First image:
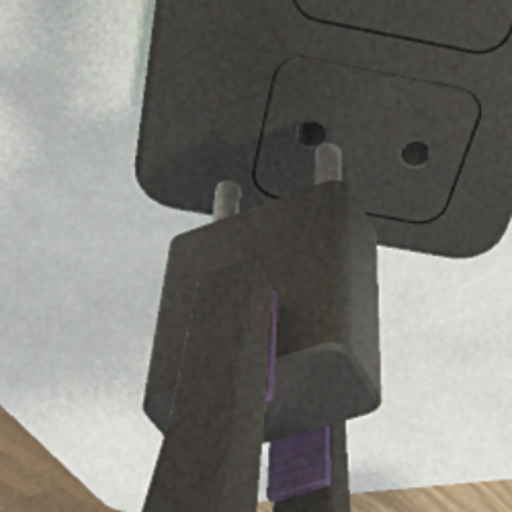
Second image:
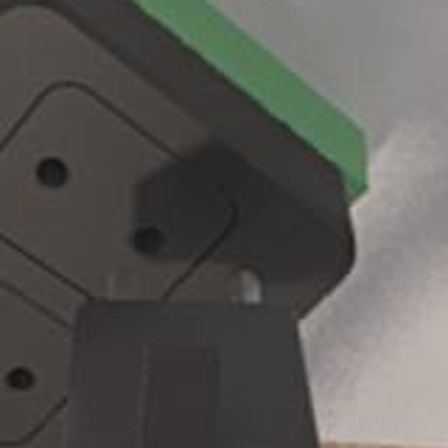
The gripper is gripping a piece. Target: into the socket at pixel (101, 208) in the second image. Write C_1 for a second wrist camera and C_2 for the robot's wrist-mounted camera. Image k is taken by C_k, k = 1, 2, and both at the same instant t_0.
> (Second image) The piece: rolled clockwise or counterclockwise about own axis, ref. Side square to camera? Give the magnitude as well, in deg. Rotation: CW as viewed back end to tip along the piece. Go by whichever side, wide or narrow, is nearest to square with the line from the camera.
4.3 degrees clockwise

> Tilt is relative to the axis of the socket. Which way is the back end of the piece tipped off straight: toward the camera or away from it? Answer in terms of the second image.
The back end is tipped toward the camera.
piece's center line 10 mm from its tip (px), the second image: [184, 314]
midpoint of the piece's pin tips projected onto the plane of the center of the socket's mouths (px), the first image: [279, 141]
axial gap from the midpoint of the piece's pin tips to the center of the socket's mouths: 0.0091 m
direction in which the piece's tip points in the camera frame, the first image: [0.03, -0.71, 0.70]
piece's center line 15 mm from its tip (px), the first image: [273, 226]
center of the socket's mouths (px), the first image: [363, 145]
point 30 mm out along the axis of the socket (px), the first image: [367, 250]
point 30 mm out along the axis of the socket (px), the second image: [88, 314]

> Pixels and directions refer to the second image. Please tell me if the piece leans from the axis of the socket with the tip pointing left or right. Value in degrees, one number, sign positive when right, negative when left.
-1.4

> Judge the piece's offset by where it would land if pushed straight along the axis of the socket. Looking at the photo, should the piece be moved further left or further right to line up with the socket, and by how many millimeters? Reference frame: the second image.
Further left, 13.5 mm

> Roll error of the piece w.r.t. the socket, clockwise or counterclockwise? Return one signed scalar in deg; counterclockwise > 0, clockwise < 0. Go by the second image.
37.0

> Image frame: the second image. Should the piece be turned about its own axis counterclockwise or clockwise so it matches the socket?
clockwise
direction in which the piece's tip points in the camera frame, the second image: [-0.03, -0.60, 0.80]
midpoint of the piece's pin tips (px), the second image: [183, 280]
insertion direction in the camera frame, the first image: [0.02, -0.68, 0.74]
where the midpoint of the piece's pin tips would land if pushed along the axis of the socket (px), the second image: [183, 250]

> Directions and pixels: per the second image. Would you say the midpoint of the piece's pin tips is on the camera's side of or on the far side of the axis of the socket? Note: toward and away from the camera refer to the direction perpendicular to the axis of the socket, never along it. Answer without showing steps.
far side

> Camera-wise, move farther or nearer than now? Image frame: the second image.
Nearer
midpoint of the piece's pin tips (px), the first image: [277, 170]

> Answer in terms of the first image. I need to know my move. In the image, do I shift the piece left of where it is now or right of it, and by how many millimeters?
Right of it, 15.0 mm

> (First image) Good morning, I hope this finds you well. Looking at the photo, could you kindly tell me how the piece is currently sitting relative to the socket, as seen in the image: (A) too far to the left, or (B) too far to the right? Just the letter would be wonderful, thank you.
A
